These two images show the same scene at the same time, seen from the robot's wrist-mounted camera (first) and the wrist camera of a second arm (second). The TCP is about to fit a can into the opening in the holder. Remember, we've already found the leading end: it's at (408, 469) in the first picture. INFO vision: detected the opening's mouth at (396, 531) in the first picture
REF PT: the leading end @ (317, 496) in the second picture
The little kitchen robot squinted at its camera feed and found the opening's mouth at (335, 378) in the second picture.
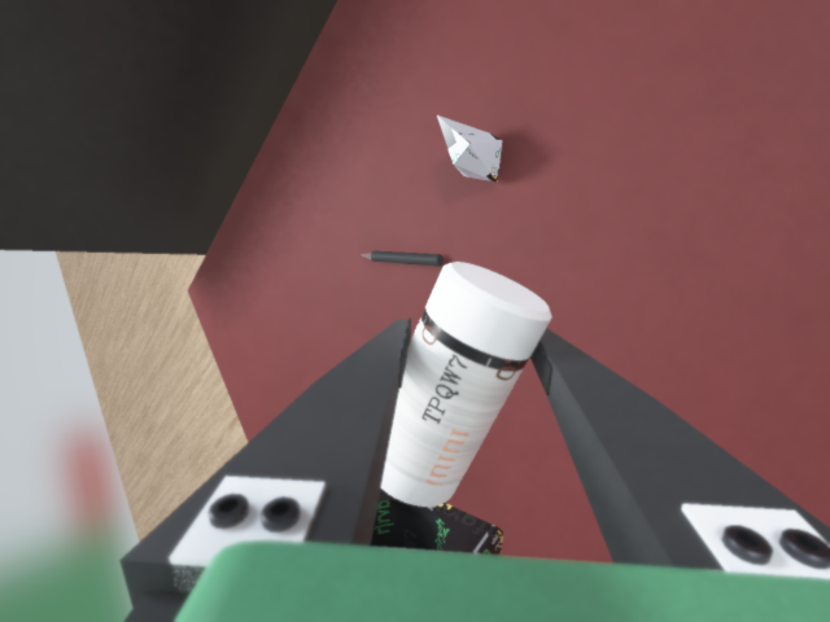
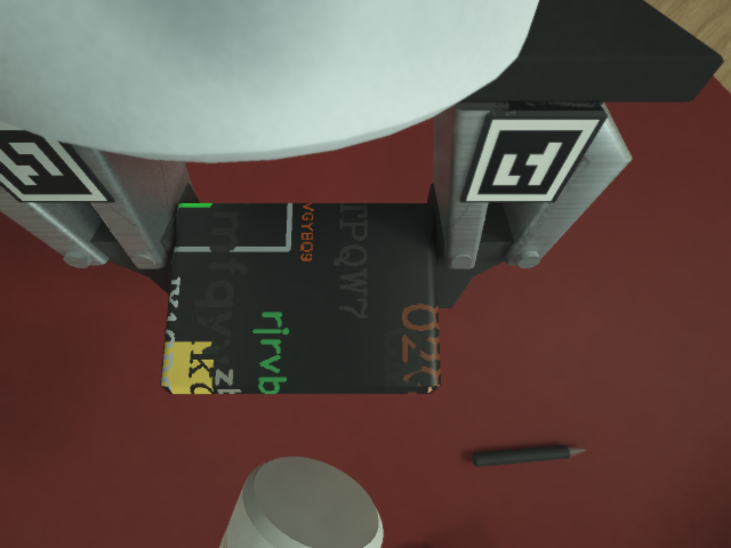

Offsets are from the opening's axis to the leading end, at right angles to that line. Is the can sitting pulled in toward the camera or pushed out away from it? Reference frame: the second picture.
Pushed out away from the camera, 1.8 mm.

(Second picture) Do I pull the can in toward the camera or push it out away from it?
Pull it in toward the camera, 1.8 mm.

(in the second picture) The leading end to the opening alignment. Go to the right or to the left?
Right

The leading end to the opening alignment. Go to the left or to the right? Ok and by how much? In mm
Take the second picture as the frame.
Right, 4.2 mm

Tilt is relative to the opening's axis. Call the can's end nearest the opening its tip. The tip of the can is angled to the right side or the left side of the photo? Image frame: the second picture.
It is angled to the right side.

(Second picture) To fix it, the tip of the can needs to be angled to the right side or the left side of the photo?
It needs to be angled to the left side.

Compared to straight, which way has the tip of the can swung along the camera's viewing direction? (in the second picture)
Toward the camera

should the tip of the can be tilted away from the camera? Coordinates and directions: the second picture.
yes
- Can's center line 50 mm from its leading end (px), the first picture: (460, 364)
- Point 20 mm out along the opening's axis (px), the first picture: (397, 489)
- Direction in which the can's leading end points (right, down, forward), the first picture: [-0.37, 0.86, 0.34]
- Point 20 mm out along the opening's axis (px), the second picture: (334, 455)
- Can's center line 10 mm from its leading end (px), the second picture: (304, 532)
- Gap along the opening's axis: 30.6 mm
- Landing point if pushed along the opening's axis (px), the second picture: (320, 378)
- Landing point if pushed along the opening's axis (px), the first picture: (407, 534)
